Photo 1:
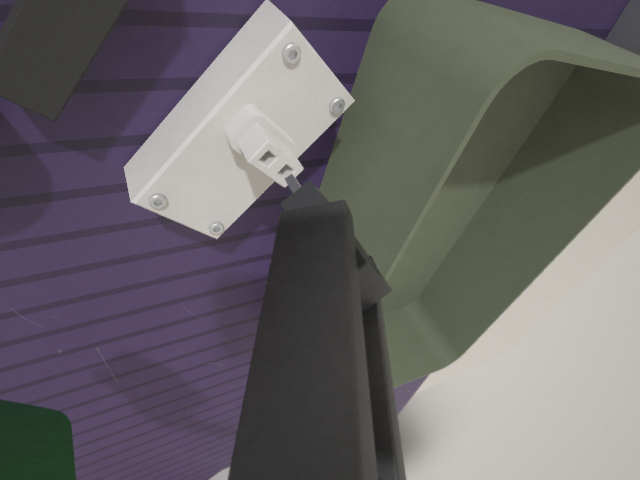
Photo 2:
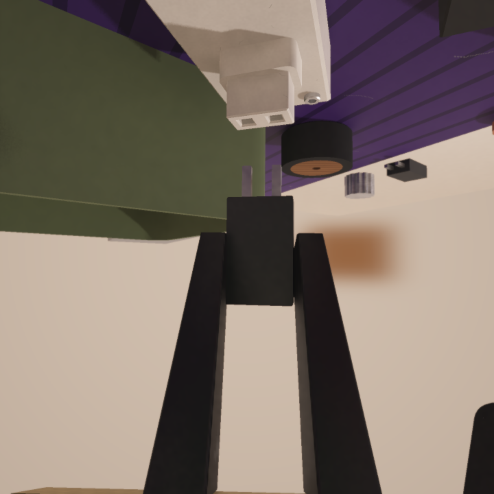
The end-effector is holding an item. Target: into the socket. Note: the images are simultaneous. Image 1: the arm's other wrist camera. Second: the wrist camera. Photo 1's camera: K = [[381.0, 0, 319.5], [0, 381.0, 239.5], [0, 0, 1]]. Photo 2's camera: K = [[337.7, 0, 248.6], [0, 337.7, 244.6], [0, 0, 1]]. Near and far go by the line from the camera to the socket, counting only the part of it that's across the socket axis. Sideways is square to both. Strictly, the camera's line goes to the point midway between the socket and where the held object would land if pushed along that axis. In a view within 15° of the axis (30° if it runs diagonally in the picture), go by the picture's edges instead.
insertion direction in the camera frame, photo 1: [-0.42, -0.68, 0.60]
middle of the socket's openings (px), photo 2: [260, 120]

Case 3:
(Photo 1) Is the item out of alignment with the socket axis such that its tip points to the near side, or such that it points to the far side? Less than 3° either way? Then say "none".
none
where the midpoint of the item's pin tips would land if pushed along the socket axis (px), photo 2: [262, 123]

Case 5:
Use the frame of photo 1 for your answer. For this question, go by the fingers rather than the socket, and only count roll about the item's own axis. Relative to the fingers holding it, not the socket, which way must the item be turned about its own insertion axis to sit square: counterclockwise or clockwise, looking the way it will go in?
Clockwise

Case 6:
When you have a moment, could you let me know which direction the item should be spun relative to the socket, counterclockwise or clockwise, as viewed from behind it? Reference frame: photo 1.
Counterclockwise

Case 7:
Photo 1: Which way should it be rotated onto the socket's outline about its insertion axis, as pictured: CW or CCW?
CCW

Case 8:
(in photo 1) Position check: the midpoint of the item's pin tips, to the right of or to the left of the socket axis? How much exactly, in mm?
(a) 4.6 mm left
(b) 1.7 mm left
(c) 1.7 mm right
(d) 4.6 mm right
c

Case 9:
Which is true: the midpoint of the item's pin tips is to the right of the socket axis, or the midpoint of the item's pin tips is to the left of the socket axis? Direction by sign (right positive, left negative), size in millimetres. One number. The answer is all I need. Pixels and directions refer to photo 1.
1.7
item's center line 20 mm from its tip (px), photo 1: [329, 237]
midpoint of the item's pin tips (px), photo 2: [261, 166]
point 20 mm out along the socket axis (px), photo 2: [260, 194]
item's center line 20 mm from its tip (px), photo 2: [261, 240]
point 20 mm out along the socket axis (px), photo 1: [304, 210]
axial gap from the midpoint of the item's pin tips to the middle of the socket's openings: 11.9 mm
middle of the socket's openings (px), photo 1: [277, 166]
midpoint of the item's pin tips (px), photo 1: [297, 186]
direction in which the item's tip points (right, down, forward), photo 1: [-0.42, -0.68, 0.60]

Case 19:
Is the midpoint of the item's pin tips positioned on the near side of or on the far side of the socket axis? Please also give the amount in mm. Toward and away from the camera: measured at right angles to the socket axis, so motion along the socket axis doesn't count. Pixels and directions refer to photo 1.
0.5 mm to the near side

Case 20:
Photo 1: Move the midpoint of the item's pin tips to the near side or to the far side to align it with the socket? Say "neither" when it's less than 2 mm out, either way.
neither
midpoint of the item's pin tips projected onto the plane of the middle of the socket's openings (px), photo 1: [281, 162]
